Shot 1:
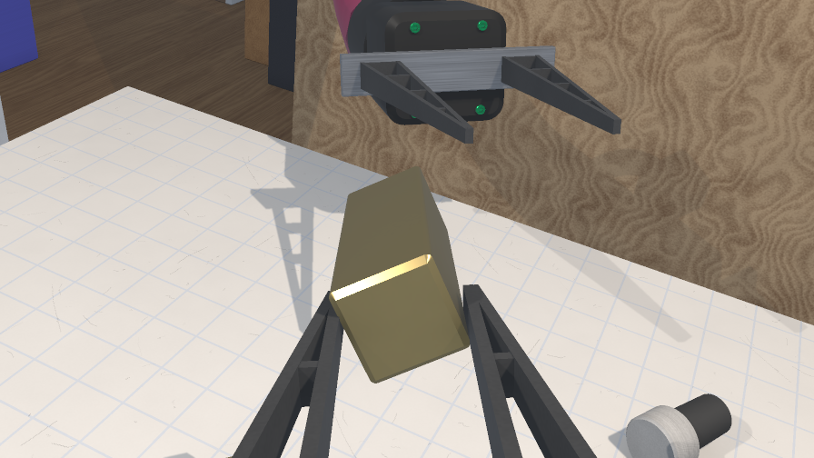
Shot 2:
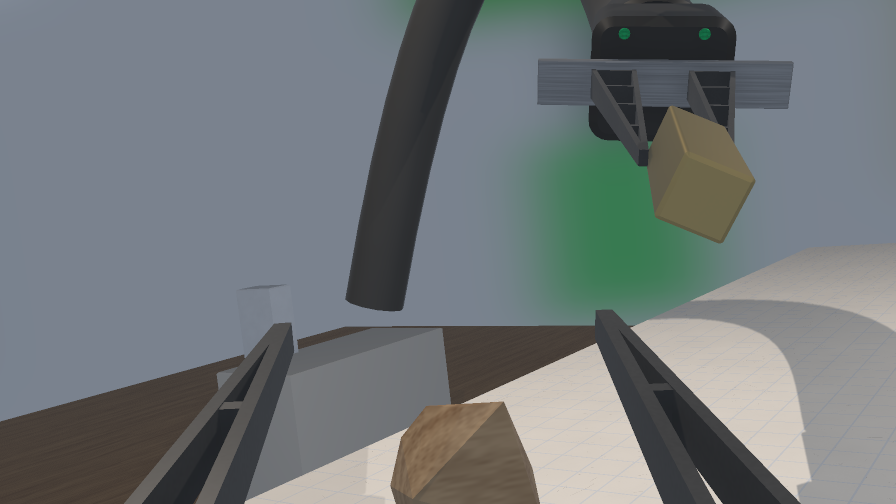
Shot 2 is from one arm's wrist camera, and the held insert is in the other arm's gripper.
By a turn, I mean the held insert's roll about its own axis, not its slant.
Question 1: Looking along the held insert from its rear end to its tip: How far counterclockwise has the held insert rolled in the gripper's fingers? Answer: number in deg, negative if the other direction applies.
21

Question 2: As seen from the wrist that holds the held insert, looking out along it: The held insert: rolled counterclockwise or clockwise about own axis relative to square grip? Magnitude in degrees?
Counterclockwise, 21°
